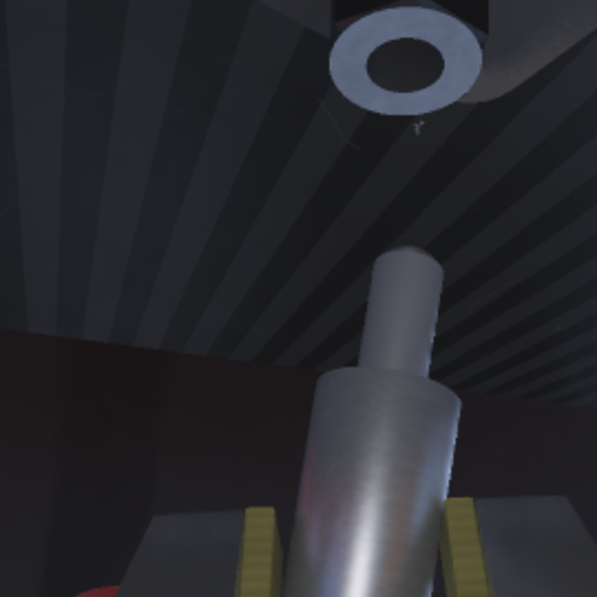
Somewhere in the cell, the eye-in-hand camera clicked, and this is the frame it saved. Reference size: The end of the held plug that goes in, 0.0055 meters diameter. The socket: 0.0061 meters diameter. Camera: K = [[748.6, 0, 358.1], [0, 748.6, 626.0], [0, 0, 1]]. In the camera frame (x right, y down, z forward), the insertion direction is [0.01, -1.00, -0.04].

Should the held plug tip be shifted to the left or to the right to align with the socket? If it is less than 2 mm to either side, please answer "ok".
ok
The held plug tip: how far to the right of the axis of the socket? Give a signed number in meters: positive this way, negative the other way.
+0.001
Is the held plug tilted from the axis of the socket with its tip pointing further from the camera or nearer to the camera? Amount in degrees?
5 deg further
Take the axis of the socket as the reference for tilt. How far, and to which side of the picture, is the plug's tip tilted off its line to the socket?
8° to the right
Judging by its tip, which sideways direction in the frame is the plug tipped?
Right
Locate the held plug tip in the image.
(410, 260)
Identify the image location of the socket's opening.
(405, 66)
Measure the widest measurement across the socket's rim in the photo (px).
78
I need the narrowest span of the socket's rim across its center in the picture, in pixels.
55
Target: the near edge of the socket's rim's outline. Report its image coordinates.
(405, 37)
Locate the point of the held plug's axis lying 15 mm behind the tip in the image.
(380, 447)
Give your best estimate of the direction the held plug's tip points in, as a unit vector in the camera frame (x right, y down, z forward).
[0.16, -0.99, 0.04]
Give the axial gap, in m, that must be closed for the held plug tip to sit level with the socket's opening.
0.015 m
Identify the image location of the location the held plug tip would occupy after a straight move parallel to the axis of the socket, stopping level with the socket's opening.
(413, 64)
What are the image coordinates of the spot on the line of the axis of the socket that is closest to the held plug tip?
(402, 260)
